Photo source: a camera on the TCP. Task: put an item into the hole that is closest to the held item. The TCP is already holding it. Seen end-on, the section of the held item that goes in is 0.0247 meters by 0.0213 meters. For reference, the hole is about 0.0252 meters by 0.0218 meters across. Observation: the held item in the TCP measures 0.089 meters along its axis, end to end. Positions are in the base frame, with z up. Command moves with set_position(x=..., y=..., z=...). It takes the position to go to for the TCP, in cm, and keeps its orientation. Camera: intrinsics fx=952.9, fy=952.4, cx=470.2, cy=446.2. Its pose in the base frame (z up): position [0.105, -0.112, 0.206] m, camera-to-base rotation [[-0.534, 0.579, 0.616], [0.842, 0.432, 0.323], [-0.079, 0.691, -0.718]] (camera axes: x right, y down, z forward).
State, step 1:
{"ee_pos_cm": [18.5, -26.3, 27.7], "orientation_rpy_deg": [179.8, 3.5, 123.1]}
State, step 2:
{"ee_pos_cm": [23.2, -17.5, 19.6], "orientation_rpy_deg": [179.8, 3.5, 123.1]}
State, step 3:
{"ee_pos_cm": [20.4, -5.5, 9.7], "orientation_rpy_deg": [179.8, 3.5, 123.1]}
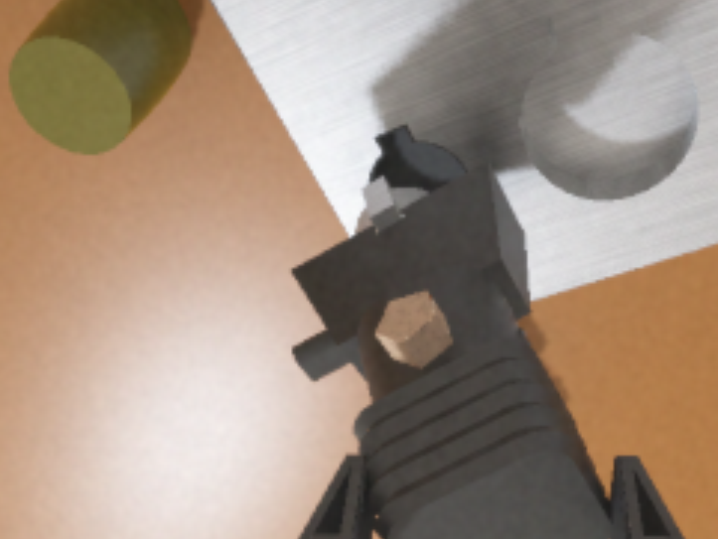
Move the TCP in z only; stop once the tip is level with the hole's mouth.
set_position(x=20.4, y=-5.5, z=8.8)
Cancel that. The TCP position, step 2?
[23.2, -17.5, 19.6]
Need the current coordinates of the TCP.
[20.4, -5.5, 9.7]
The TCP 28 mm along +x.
set_position(x=23.2, y=-5.5, z=9.7)
